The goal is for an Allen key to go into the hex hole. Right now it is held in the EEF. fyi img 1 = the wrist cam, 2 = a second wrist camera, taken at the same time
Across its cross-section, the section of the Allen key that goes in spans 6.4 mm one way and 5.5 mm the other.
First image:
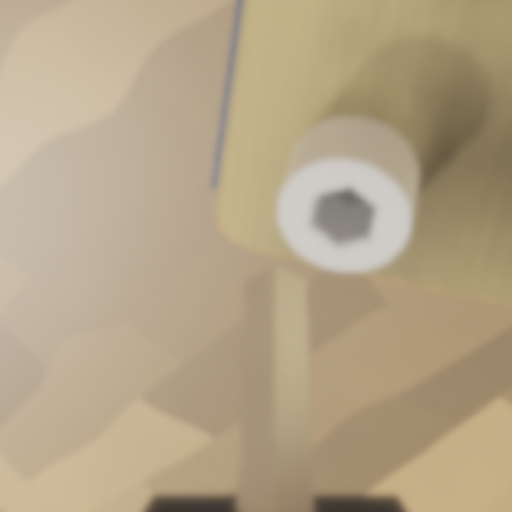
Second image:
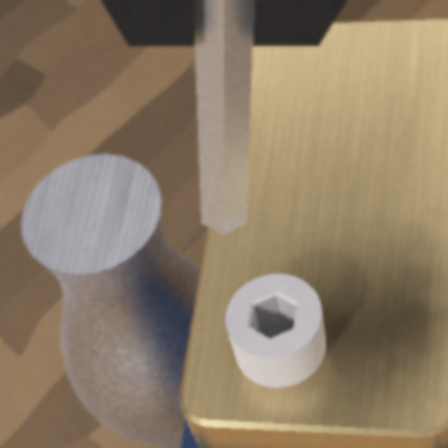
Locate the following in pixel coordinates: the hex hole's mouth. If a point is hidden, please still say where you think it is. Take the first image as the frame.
(343, 217)
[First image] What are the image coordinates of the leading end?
(275, 291)
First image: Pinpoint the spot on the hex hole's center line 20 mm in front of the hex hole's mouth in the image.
(314, 339)
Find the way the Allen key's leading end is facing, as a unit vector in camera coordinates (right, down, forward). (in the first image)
[0.00, -0.66, 0.75]
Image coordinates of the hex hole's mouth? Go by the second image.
(273, 314)
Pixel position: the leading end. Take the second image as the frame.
(223, 214)
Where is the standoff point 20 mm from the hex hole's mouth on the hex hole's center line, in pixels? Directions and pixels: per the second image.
(253, 223)
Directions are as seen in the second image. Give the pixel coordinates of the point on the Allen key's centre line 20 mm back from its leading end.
(224, 96)
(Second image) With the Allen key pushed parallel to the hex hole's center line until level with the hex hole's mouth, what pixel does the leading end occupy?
(245, 296)
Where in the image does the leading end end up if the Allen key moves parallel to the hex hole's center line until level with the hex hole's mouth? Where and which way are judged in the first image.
(305, 184)
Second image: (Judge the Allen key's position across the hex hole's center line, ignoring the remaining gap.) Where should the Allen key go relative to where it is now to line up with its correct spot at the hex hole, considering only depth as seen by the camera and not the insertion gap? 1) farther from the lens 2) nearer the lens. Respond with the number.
2
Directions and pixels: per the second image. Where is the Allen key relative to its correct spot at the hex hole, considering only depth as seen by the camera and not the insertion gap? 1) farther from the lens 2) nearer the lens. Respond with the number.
1
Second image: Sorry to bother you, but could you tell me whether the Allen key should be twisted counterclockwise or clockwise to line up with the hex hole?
Clockwise
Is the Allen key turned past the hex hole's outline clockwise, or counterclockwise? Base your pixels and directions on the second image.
counterclockwise
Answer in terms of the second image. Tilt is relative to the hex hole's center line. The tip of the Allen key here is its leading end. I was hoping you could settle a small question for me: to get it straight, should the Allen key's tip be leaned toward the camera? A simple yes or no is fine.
Yes
